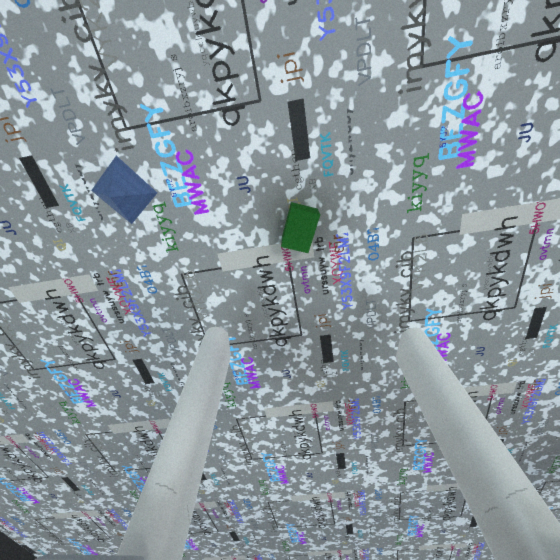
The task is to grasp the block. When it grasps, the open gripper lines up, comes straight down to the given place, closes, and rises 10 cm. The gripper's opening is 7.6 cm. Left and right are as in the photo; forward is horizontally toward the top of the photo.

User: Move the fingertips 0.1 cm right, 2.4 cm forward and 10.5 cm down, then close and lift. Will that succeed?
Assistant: Yes

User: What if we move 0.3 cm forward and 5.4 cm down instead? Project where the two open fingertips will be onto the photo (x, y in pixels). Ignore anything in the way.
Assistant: (244, 283) and (366, 283)

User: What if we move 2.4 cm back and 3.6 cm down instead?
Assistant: (243, 334) and (368, 334)
